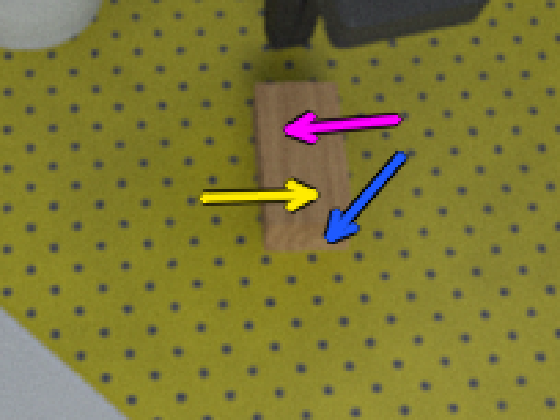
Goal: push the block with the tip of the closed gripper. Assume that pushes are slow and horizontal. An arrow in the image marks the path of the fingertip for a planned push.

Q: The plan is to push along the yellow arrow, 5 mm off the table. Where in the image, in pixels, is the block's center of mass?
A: (300, 165)

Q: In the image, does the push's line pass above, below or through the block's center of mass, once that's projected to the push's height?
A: Below it

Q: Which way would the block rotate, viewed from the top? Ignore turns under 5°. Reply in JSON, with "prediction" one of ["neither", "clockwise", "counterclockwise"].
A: {"prediction": "counterclockwise"}
